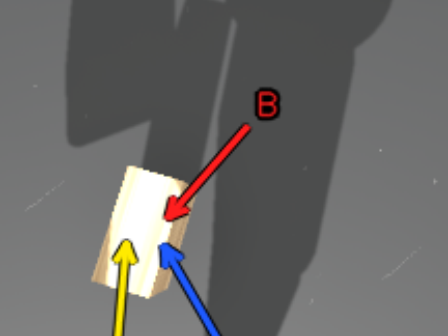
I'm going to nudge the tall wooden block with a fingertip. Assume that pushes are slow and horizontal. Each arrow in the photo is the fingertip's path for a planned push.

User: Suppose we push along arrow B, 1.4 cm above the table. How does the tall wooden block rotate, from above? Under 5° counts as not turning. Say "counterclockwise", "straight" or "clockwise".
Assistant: straight
